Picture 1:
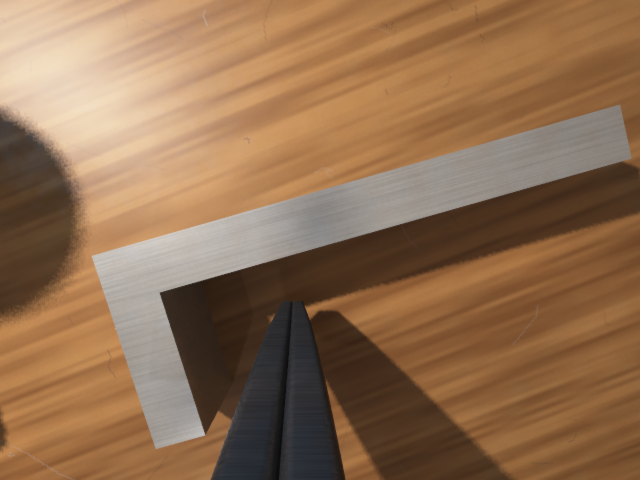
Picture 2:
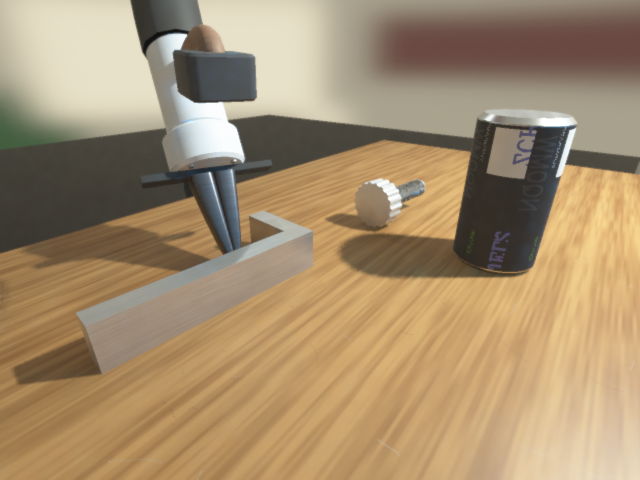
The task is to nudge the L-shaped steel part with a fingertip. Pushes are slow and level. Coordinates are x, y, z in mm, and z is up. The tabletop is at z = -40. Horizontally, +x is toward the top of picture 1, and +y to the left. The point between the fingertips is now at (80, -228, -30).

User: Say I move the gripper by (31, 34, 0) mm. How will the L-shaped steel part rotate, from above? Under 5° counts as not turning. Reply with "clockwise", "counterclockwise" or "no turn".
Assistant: clockwise

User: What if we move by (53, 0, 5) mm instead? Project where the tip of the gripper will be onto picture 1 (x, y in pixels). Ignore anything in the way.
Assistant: (291, 170)

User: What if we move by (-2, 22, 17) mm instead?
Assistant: (222, 332)
